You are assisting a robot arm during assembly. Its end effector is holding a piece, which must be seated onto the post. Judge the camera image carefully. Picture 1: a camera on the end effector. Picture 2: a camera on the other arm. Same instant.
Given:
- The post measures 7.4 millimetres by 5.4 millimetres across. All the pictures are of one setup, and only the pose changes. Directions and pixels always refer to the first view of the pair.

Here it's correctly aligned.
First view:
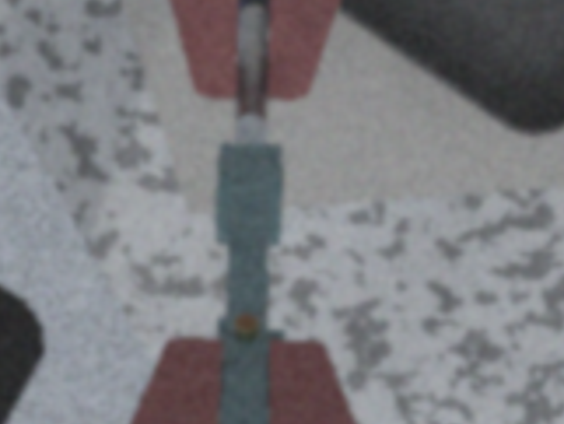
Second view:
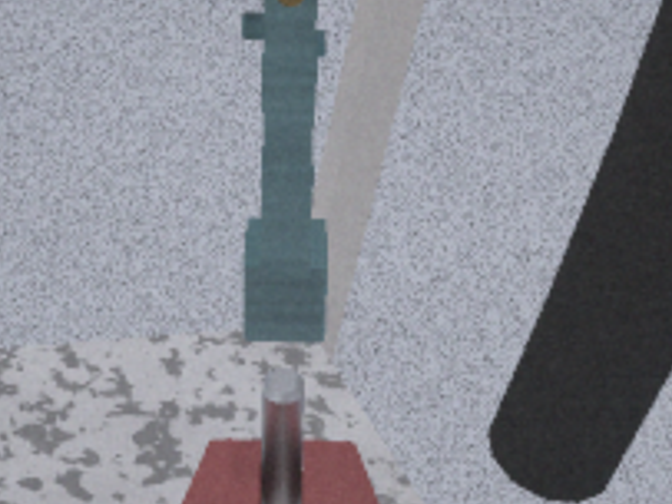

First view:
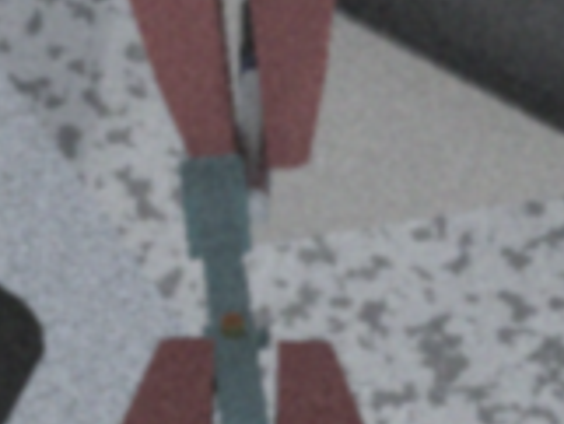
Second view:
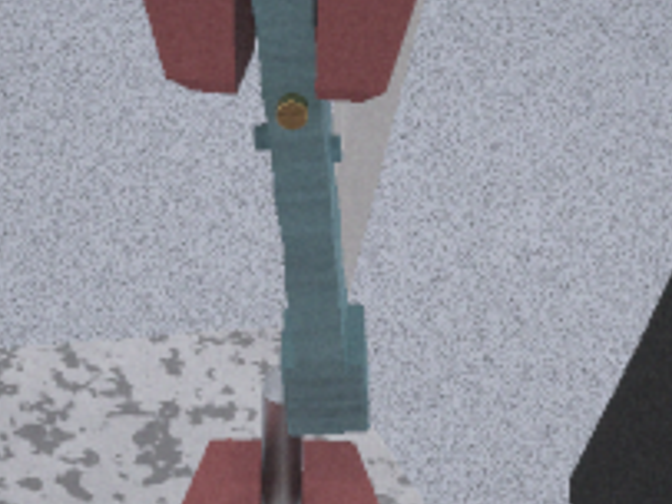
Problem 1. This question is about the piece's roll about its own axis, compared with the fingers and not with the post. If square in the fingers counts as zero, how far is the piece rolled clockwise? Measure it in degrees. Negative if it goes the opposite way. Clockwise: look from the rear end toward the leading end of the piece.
-5

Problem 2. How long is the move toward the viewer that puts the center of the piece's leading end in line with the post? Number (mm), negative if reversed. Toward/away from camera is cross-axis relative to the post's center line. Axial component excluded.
-5.7

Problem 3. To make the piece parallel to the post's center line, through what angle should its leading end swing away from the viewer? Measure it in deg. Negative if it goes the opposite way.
-3

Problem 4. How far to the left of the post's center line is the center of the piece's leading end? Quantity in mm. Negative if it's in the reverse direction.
6.7

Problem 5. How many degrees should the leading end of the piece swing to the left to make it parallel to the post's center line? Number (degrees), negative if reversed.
-6
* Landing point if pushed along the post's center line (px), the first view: (212, 181)
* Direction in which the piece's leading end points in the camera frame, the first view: [-0.10, -0.56, 0.82]

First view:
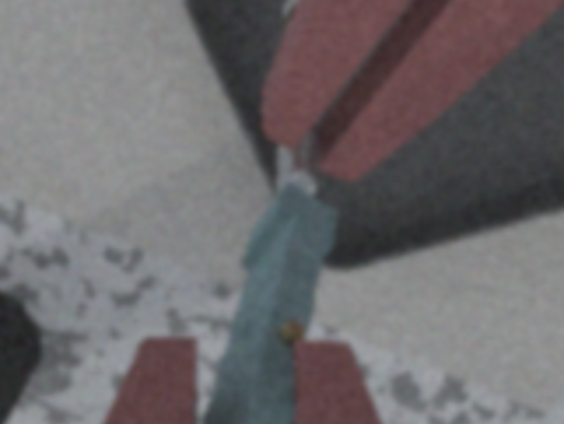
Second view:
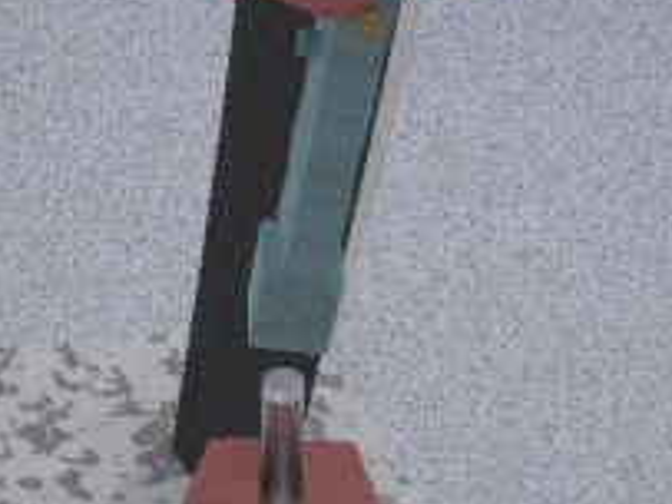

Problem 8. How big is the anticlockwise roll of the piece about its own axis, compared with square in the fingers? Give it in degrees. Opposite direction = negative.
-30

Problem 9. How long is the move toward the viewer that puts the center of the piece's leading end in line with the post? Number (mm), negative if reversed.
-0.1

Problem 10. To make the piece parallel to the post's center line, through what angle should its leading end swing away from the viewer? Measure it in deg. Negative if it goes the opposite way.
-8

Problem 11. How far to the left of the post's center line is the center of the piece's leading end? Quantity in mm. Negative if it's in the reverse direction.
0.2

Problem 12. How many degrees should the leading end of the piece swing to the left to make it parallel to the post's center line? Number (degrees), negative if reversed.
5
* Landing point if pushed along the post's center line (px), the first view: (294, 192)
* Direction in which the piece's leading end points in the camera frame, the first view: [0.14, -0.44, 0.89]

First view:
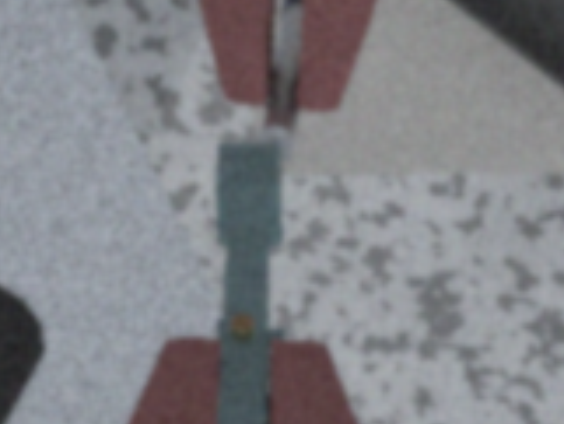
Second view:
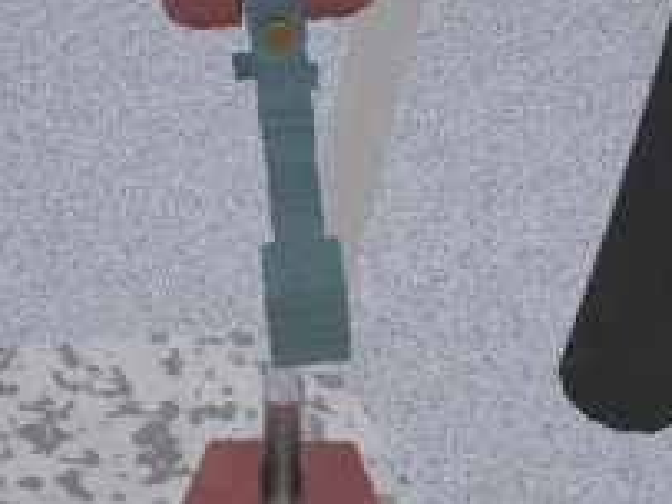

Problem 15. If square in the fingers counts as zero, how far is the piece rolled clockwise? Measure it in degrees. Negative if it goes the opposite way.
-3

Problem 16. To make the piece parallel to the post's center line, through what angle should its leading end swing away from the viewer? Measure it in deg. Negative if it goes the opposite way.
-4

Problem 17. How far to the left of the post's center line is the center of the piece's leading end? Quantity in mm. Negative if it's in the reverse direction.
3.2

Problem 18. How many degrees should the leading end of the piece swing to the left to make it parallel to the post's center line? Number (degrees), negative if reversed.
-6
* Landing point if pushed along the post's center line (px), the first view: (255, 145)
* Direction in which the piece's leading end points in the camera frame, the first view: [0.01, -0.61, 0.79]

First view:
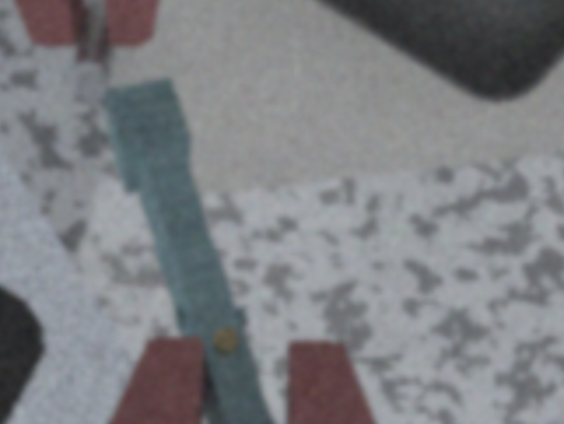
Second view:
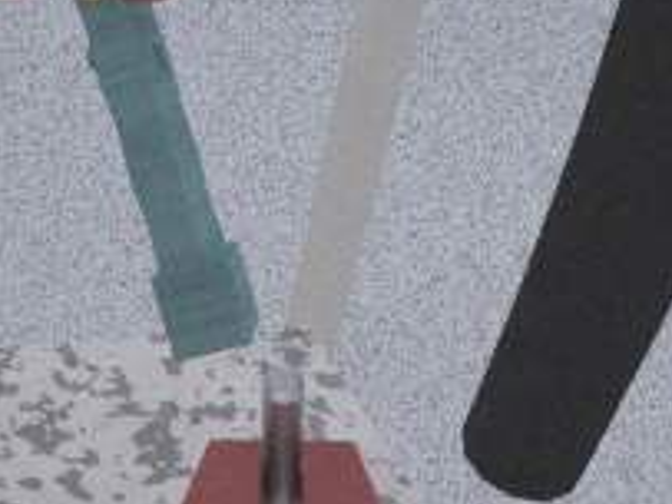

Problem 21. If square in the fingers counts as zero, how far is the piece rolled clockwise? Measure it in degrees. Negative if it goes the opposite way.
2

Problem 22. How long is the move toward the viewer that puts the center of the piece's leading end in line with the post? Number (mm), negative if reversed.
-2.0

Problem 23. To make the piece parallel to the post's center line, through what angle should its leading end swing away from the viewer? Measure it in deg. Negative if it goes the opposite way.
16

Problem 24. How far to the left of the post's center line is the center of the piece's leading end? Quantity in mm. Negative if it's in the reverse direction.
-8.0

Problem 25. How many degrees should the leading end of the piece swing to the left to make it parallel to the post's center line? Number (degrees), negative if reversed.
-21
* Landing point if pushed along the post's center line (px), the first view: (142, 85)
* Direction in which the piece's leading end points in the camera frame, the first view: [-0.29, -0.80, 0.52]

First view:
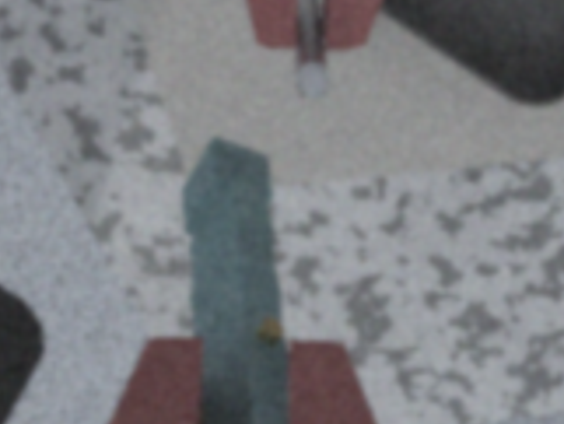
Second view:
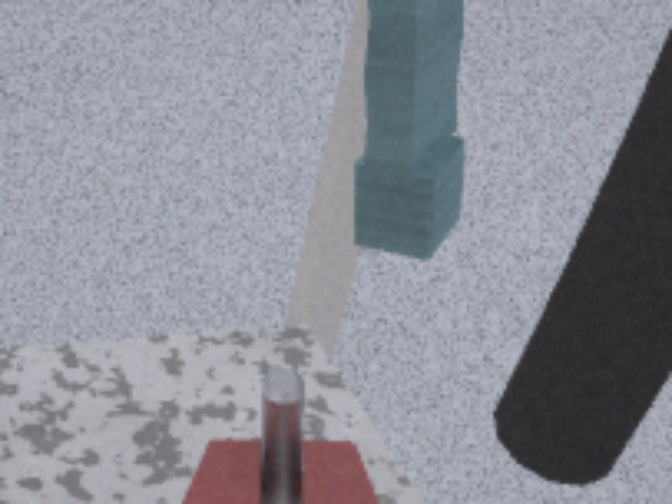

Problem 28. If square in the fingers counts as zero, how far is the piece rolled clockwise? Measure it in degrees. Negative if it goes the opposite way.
25

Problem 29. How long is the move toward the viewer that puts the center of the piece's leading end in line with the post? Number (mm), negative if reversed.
2.3

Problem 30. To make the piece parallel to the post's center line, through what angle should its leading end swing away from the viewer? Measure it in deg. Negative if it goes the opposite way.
0

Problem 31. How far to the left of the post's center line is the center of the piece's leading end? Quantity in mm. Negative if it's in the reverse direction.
15.2

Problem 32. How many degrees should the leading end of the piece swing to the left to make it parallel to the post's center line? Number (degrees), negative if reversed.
-2
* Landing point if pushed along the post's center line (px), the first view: (224, 101)
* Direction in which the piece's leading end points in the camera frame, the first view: [-0.06, -0.61, 0.79]
